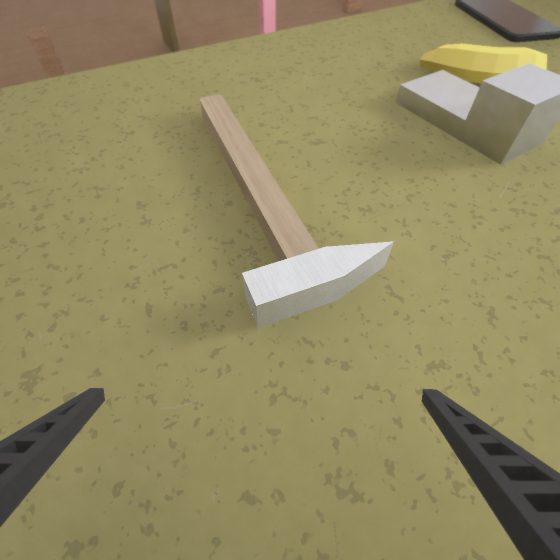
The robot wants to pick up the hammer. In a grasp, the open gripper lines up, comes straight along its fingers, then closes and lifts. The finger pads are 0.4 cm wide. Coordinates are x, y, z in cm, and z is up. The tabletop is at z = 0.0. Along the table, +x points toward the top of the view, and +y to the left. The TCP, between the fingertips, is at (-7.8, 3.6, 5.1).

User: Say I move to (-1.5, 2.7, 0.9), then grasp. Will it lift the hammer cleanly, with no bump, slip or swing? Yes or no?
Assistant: No

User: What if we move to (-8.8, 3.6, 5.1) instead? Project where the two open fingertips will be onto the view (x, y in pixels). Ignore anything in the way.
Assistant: (94, 428) and (430, 429)
